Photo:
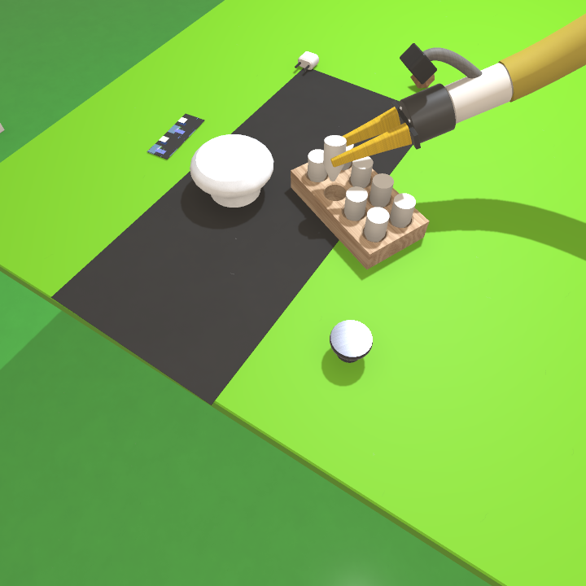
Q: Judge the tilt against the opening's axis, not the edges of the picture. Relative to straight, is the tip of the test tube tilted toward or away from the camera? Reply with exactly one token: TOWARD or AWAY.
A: TOWARD
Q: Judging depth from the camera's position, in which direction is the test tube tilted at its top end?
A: Away from the camera's position
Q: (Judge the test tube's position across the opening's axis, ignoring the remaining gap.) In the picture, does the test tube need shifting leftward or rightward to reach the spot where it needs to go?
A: It needs shifting rightward.
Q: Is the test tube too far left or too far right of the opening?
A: left
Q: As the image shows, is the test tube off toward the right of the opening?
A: No
